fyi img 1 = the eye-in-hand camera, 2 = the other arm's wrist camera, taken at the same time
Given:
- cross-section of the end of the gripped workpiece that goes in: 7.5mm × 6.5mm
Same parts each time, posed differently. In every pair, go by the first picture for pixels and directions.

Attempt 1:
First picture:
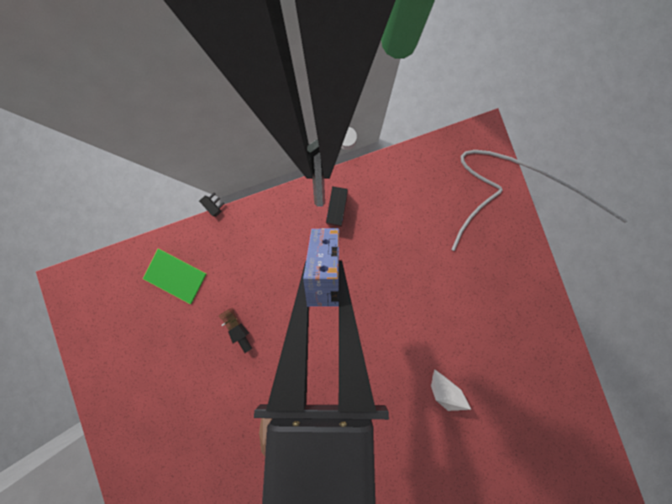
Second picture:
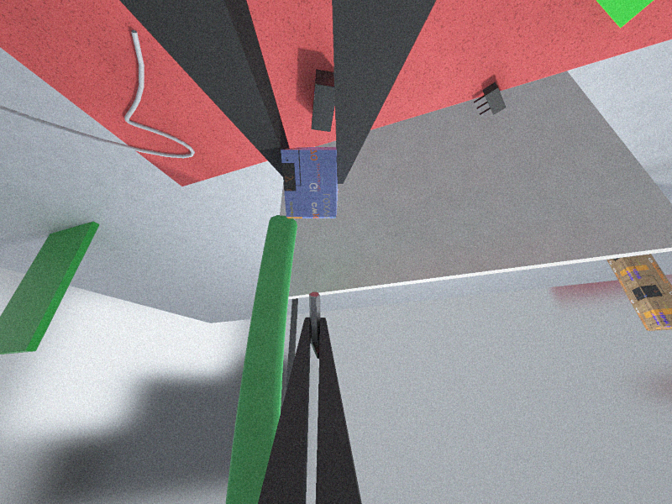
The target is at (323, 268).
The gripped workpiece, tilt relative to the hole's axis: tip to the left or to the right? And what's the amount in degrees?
0°
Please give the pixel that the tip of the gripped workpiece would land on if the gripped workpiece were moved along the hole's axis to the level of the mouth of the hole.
(323, 265)
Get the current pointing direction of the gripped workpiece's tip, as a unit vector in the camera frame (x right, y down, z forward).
[0.01, 0.76, 0.65]
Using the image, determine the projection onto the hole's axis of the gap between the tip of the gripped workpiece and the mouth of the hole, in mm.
55.2 mm

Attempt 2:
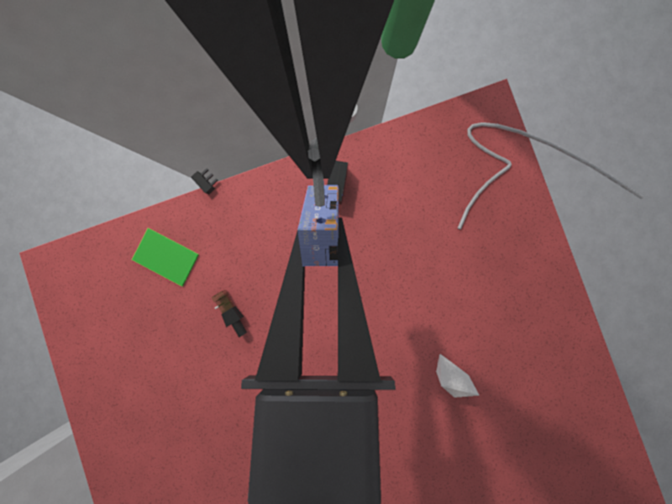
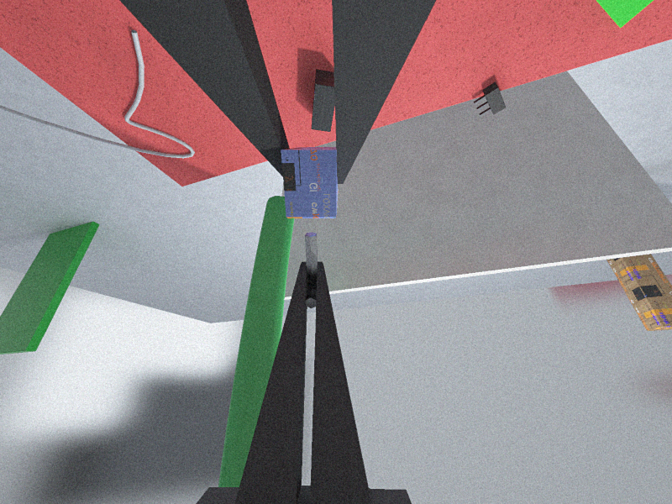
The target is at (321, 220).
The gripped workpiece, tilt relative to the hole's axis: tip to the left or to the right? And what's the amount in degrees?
0°
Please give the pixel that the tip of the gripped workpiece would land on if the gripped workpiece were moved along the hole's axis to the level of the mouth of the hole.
(321, 220)
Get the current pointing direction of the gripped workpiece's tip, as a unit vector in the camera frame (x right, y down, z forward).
[0.02, 0.78, 0.62]
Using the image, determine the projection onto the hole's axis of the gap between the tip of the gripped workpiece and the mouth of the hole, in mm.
12.1 mm

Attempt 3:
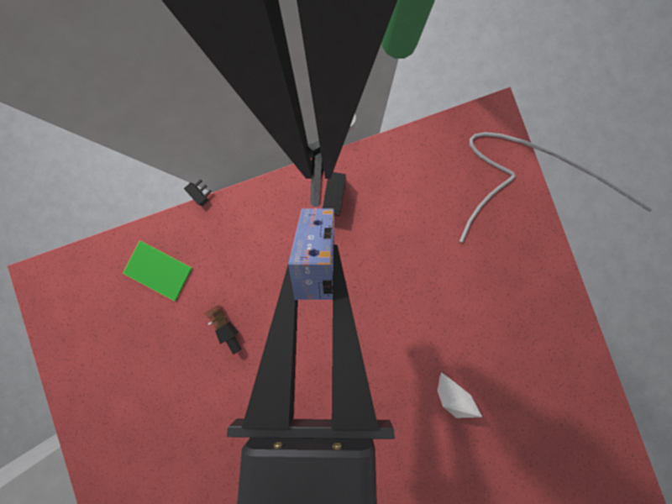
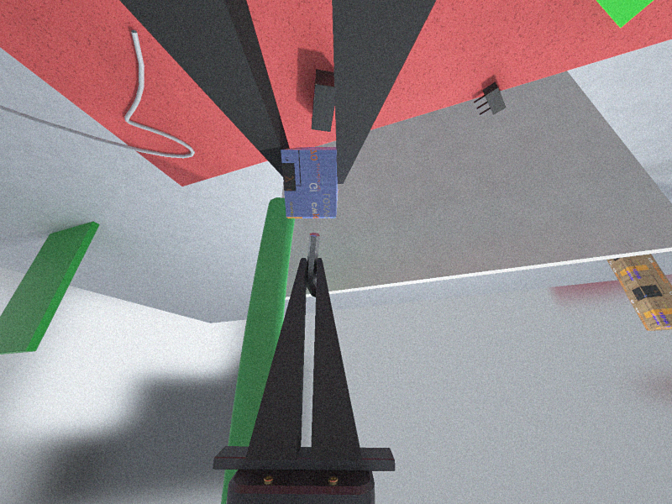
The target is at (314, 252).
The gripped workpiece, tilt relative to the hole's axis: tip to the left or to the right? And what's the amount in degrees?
Left, 7°
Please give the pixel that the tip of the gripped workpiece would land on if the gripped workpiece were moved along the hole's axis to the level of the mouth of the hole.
(317, 230)
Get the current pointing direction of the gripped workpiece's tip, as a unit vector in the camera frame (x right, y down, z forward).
[-0.10, 0.78, 0.62]
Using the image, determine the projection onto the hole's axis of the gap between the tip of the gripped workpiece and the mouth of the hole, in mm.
20.9 mm

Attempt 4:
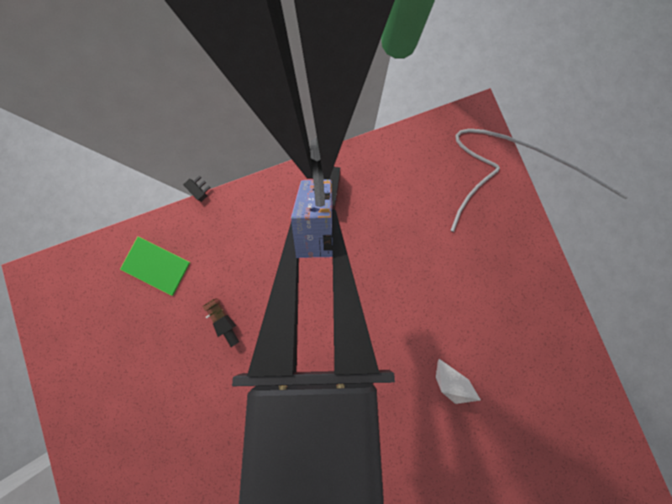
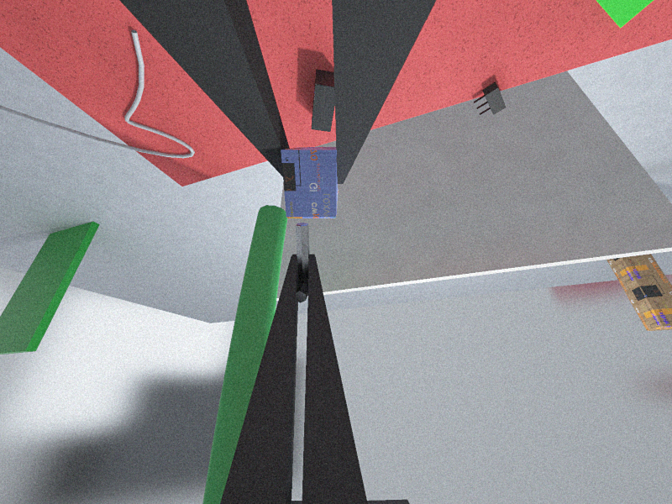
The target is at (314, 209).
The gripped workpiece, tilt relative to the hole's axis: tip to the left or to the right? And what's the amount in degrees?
0°
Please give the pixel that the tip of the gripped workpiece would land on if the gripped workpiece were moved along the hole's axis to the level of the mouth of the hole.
(320, 211)
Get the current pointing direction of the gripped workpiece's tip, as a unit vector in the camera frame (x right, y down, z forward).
[0.02, 0.78, 0.62]
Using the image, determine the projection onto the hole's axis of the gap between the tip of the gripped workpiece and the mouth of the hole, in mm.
5.0 mm

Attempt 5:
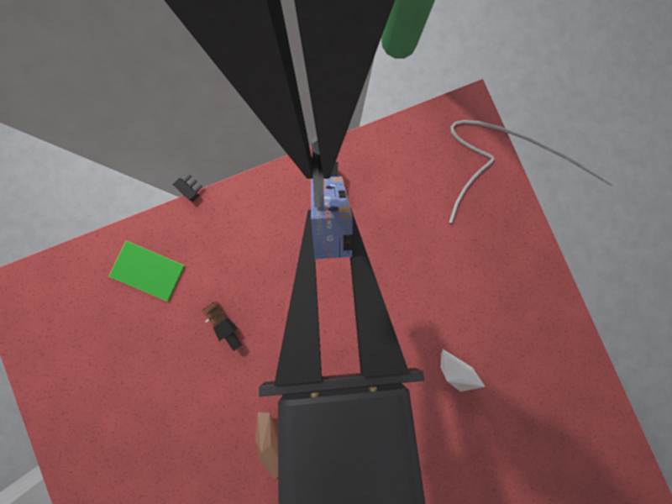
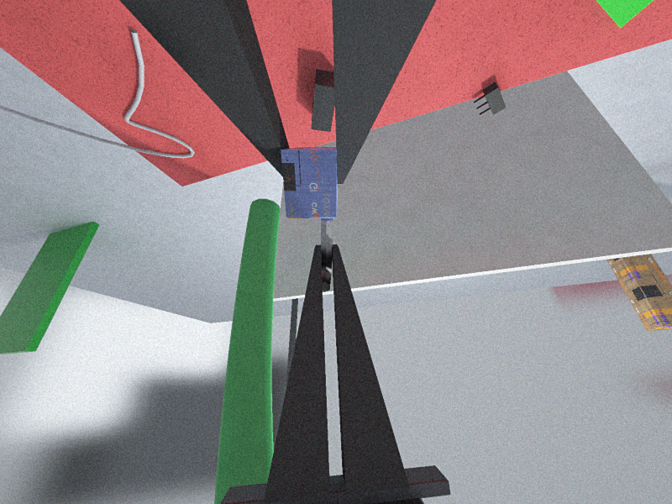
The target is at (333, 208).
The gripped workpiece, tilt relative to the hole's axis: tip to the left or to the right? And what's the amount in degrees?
Left, 2°
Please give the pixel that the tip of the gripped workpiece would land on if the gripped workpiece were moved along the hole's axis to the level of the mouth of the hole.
(319, 209)
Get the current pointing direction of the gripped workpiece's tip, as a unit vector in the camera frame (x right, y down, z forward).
[0.00, 0.87, 0.49]
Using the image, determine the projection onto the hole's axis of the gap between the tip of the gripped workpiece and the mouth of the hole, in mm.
2.6 mm

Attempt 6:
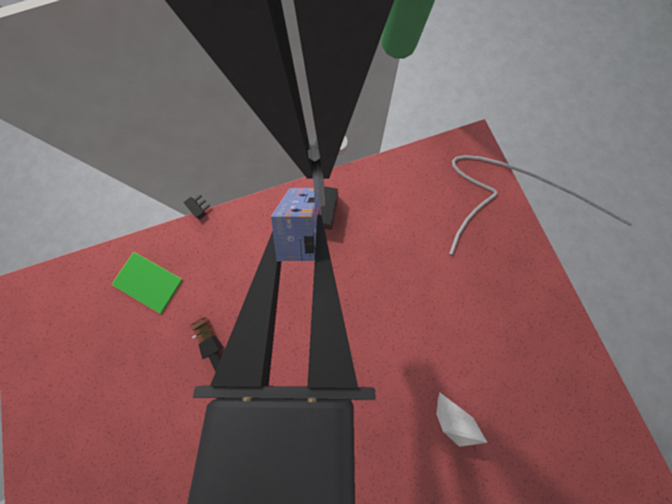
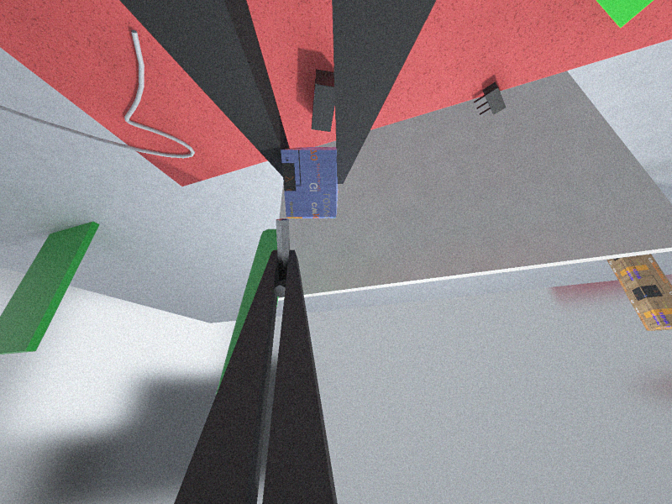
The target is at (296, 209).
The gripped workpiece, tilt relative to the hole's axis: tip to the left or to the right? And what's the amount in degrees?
Right, 2°
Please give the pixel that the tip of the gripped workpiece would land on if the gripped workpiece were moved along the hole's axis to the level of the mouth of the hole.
(320, 209)
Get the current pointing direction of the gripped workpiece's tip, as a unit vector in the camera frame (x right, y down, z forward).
[0.02, 0.78, 0.62]
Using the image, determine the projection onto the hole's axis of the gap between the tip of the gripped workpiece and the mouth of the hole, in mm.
3.4 mm
